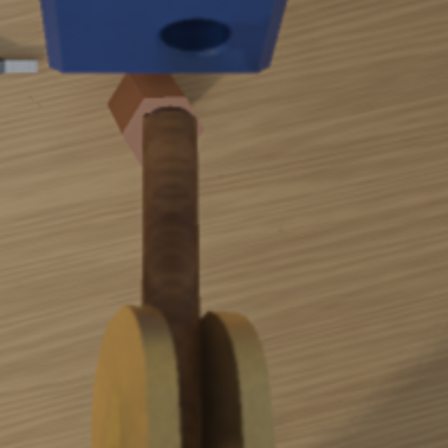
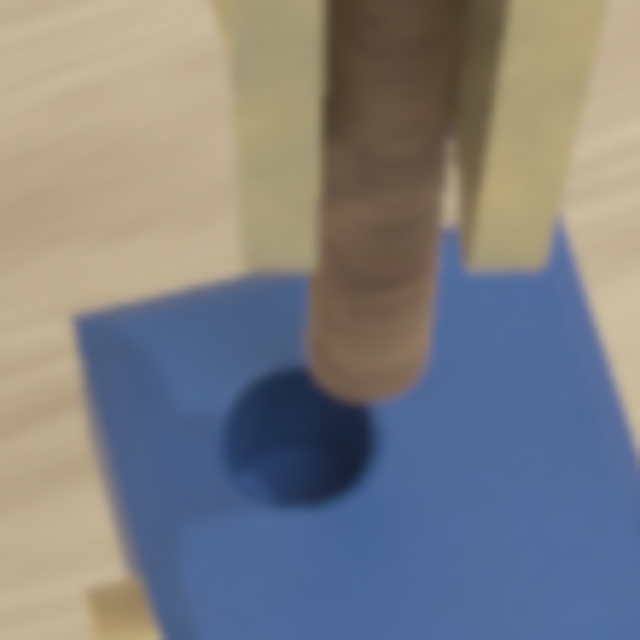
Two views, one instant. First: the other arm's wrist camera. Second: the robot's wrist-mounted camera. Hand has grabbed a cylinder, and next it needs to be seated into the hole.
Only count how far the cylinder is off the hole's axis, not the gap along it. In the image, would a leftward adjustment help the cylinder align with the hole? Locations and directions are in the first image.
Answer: No

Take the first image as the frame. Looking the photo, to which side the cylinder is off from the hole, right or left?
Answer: Left

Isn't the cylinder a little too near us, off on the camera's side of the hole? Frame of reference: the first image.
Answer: Yes

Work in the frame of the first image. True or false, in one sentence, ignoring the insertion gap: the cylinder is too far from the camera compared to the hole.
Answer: False, it is not too far from the camera.
